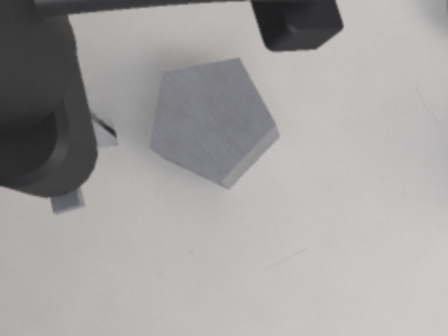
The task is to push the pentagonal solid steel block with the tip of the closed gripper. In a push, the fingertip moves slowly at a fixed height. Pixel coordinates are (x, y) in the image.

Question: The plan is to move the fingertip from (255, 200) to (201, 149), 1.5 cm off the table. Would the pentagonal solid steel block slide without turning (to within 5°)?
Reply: No
